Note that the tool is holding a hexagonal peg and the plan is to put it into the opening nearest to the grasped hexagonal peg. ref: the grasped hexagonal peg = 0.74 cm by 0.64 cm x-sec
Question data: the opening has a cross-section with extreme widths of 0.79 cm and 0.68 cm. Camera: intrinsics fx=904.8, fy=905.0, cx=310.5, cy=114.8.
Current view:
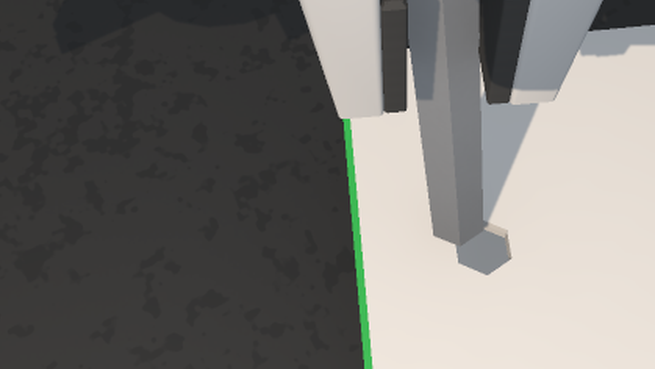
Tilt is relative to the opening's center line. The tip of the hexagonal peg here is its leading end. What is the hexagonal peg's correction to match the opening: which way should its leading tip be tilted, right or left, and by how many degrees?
Left, 5 degrees

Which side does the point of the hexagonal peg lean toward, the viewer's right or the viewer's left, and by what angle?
The viewer's right, 5°

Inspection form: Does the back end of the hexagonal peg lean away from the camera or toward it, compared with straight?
The back end leans 2° away from the camera.

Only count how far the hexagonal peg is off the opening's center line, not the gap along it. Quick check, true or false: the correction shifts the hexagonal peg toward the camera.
True

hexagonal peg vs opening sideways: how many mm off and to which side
3.8 mm, left

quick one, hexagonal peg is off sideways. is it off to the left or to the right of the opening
to the left
